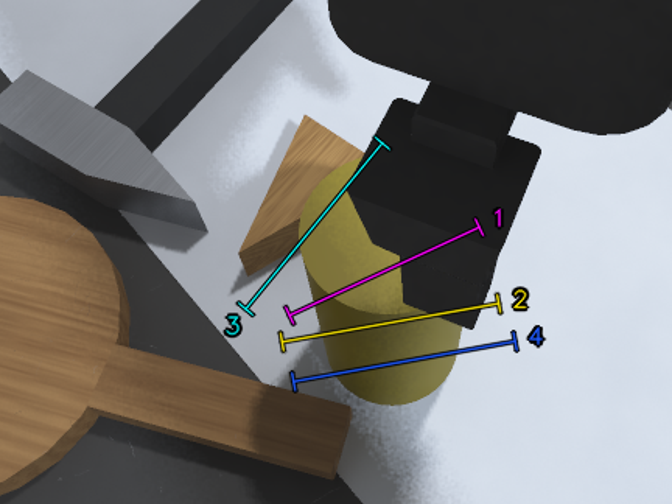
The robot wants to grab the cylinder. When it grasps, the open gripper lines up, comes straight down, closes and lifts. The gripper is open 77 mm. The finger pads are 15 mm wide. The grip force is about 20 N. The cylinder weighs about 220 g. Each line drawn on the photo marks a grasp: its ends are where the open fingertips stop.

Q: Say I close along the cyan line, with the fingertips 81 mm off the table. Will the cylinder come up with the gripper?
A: No
